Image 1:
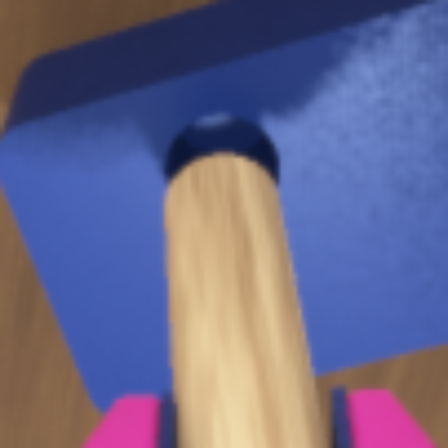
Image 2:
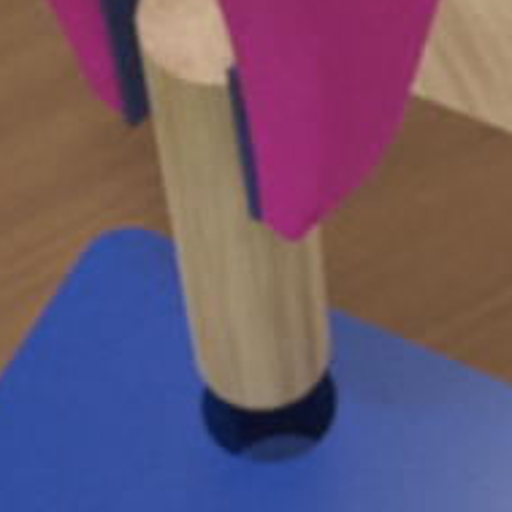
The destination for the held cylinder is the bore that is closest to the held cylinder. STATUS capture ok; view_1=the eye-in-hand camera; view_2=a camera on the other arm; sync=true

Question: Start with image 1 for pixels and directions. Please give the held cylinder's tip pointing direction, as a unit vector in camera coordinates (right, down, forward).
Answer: [-0.03, -0.59, 0.81]

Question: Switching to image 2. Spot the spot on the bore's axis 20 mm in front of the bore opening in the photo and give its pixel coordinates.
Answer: [254, 313]

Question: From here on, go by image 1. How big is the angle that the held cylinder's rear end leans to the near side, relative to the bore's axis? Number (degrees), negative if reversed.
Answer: -1

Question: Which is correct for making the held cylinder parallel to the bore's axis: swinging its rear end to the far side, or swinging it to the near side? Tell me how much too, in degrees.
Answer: Near side, 1°

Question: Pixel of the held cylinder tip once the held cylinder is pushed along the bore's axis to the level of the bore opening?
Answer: [222, 168]

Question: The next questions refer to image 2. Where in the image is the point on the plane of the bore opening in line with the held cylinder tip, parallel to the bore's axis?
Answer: [271, 400]

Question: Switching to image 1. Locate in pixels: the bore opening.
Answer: [222, 170]

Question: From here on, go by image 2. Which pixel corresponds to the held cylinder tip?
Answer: [262, 347]

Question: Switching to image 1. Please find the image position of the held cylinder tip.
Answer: [222, 208]

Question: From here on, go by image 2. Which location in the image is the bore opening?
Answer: [269, 402]

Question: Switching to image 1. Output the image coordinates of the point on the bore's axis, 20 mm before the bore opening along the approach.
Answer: [222, 238]

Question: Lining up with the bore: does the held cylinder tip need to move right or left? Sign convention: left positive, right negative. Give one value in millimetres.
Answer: 0

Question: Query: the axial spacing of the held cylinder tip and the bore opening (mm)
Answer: 12 mm

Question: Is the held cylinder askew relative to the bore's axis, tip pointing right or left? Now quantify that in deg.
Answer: Left, 3°

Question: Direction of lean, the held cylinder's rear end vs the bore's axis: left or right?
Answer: Right

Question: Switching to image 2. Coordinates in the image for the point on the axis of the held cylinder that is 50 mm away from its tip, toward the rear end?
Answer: [231, 115]

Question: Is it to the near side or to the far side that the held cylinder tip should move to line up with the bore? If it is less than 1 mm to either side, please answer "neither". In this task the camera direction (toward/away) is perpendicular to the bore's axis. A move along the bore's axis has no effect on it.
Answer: neither
